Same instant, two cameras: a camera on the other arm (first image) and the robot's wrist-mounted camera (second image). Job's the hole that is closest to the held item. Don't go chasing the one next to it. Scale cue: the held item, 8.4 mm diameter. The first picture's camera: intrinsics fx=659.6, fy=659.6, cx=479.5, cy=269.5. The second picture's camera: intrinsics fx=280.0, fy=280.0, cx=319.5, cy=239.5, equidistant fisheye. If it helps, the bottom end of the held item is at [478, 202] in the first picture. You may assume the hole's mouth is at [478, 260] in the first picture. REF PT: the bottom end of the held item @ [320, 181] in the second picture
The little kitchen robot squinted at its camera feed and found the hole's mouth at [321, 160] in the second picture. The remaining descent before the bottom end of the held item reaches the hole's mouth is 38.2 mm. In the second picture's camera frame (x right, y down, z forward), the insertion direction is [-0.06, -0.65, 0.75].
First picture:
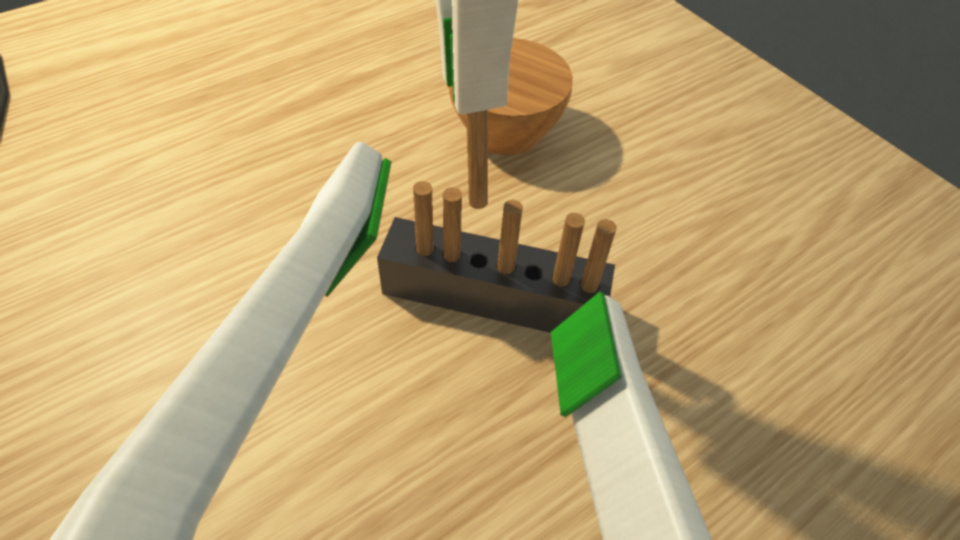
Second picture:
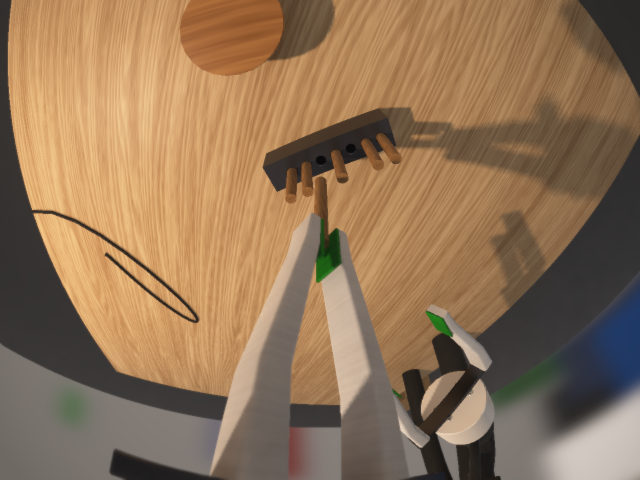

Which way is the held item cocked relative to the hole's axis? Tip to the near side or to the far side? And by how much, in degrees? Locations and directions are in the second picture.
far side, 0.7°
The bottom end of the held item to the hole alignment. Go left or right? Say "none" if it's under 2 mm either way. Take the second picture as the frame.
right
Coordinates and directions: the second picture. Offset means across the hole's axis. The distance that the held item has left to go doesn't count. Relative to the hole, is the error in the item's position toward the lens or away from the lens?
Toward the lens
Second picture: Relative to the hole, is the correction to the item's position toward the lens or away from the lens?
Away from the lens
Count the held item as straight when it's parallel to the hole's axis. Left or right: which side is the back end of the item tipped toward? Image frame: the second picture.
Left
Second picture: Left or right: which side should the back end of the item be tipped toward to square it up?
Right
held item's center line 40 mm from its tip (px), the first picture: [477, 129]
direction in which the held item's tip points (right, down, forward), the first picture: [0.01, 0.63, 0.78]
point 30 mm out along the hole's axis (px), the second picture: [323, 177]
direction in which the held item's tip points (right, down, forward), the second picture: [0.00, -0.65, 0.76]
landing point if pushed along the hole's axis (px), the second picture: [317, 159]
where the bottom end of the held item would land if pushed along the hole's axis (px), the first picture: [475, 256]
